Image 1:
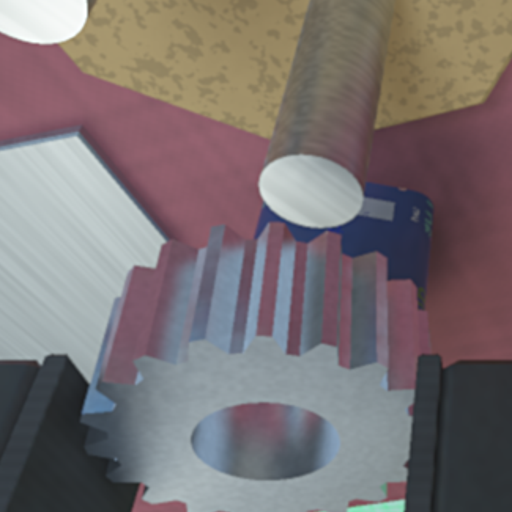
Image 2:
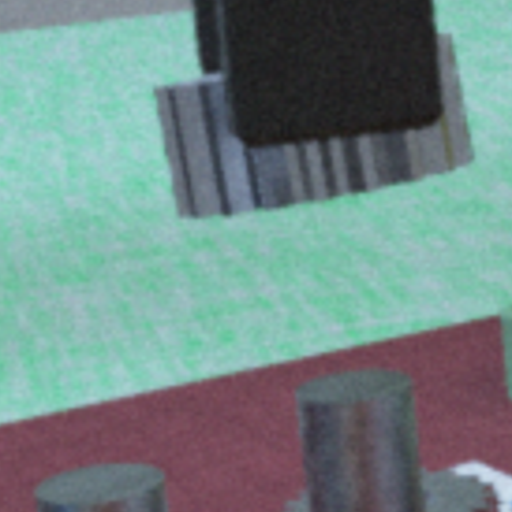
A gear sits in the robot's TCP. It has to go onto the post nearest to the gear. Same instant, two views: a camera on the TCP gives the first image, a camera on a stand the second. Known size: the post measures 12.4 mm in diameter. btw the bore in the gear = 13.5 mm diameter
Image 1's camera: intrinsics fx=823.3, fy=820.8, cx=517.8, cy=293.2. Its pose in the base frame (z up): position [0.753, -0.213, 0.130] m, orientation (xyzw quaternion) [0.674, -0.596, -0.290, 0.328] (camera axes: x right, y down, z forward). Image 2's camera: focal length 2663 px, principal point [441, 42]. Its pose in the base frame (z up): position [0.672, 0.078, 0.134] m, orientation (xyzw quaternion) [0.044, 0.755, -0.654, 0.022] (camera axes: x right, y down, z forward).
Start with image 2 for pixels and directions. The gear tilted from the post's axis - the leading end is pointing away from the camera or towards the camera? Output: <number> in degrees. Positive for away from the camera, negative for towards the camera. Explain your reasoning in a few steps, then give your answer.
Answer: If it were straight, the gear would be seen about 79° from end-on
It's seen about 85° from end-on
Its rear end leans 85 - 79 = 6° away from the camera, so its leading end points towards the camera
Final answer: -6
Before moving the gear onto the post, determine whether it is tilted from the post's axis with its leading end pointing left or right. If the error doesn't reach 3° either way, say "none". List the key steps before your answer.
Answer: Leading end at [325, 188]
10 mm back along its center line: [308, 94]
If it were straight, that would be at [316, 94]
The difference has a component of 8.1 px left
At about 9.59 px/mm, that's 8.1 / 9.59 = 0.8 mm
Its rear end leans asin(0.8 / 10) = 5° that way, so its leading end points right
Final answer: right
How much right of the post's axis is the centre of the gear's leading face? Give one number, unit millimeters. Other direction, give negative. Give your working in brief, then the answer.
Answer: Leading end at [325, 188], post at [353, 385]
Gap along the axis ≈ 21.7 mm
Pushed straight on, it lands at [346, 386]
Its miss has a component of 7.8 px left
Scale that way ≈ 9.45 px/mm
Offset = 7.8 / 9.45 = 0.8 mm
Final answer: -0.8
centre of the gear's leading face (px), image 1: [278, 333]
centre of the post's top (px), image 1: [311, 192]
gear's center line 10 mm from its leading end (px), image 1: [270, 412]
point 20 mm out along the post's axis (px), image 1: [282, 325]
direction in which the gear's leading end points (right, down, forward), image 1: [-0.12, -0.73, 0.67]
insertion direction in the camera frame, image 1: [0.00, -0.79, 0.62]
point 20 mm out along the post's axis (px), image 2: [335, 202]
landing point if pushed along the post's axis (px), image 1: [310, 188]
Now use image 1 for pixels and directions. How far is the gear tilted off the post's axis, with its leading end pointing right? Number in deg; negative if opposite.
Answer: -5
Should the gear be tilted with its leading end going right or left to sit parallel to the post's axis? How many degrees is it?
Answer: right, 5°
